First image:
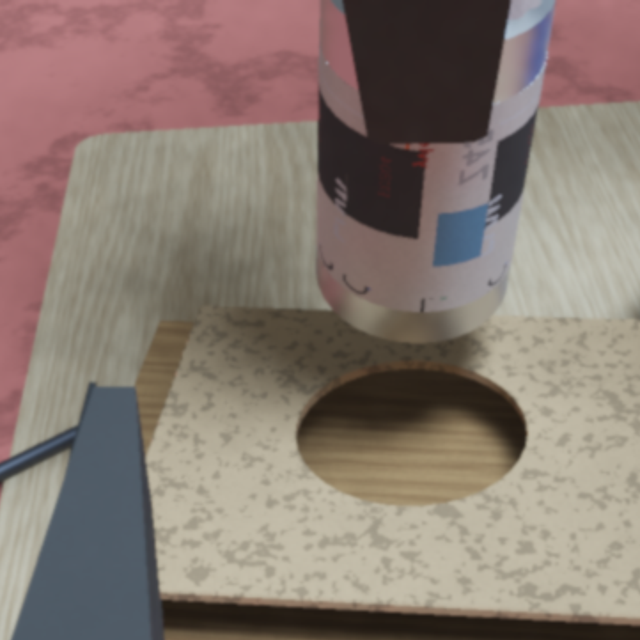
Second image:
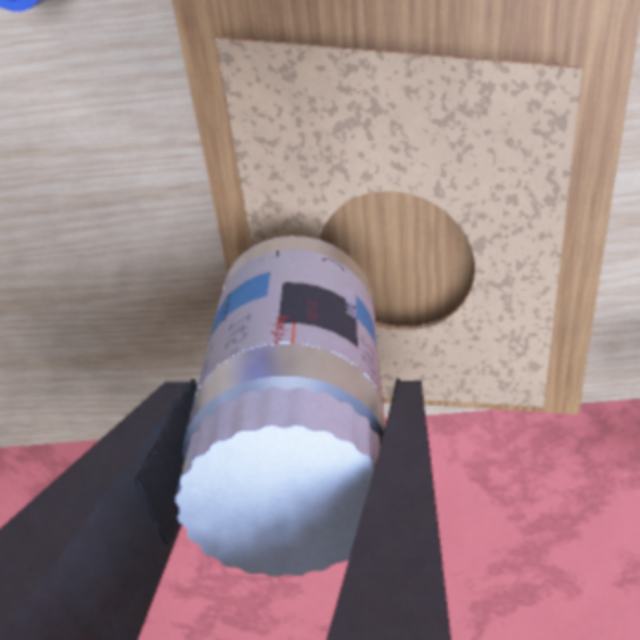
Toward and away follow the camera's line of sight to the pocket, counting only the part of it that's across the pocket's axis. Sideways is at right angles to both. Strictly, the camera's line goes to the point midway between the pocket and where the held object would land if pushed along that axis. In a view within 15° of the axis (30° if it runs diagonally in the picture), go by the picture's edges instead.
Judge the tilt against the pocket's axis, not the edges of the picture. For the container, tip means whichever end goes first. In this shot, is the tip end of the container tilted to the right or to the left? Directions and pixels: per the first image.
It's tilted to the left.
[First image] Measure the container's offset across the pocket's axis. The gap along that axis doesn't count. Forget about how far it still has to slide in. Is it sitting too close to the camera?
No
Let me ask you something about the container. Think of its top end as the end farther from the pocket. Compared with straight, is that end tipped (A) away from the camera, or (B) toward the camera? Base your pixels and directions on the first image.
B
